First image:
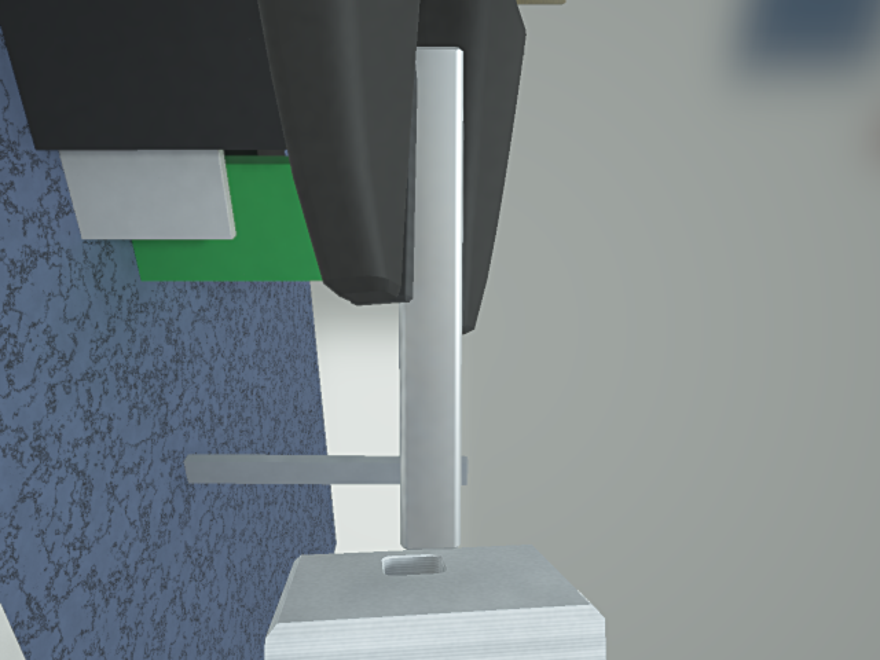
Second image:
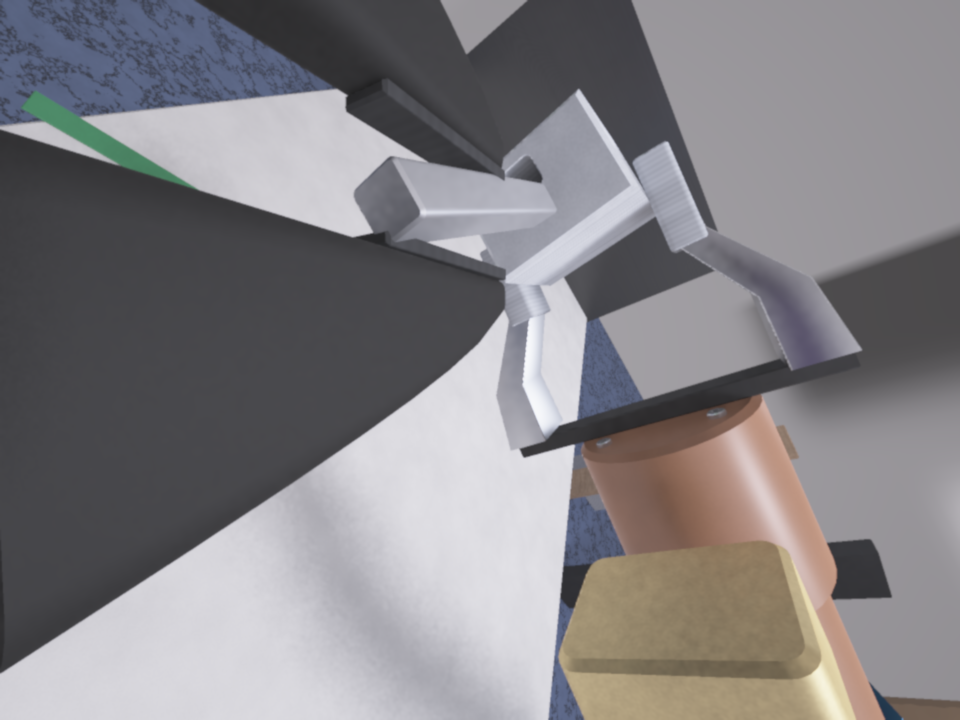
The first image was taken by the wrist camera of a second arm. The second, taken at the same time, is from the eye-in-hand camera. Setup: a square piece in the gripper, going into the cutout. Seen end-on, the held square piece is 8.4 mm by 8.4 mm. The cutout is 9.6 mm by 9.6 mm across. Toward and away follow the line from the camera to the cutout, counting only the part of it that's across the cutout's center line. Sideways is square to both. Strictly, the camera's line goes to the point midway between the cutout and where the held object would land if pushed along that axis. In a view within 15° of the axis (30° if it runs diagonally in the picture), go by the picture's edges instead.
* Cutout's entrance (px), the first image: (413, 564)
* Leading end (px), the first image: (429, 536)
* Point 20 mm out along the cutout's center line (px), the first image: (412, 440)
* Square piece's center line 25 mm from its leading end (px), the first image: (429, 366)
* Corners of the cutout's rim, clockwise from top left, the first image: (383, 556), (438, 554), (446, 572), (385, 575)
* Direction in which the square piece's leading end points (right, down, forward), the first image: [0.00, 0.99, 0.13]
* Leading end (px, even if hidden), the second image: (537, 205)
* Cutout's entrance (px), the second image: (522, 178)
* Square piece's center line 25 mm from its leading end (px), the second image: (503, 205)
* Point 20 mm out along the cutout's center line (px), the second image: (488, 157)
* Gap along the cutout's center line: 8 mm
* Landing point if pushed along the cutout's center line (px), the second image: (547, 211)
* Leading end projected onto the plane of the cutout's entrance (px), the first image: (430, 590)

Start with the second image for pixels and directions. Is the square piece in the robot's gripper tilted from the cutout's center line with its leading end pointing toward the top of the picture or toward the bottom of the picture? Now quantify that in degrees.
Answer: 6.1° up

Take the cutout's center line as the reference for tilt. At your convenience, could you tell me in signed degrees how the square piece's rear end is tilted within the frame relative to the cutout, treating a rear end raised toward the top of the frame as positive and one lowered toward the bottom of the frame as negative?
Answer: -6.1°

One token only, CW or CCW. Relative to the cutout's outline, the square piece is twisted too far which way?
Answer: CW

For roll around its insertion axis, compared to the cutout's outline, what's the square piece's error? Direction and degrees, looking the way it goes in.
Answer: Clockwise 4.6°

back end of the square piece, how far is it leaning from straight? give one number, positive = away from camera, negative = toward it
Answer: -10.2°

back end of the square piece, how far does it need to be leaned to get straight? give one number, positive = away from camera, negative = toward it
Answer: +10.2°

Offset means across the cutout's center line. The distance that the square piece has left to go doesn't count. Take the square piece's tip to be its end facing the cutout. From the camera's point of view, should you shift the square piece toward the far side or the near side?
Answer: The far side

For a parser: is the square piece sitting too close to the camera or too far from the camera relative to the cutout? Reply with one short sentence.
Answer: It is too close to the camera.

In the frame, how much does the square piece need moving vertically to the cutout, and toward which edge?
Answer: 4 mm, toward the top edge

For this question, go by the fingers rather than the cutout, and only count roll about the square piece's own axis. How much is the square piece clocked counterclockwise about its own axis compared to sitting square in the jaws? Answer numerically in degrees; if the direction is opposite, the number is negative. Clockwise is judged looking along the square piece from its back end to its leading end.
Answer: 24.0
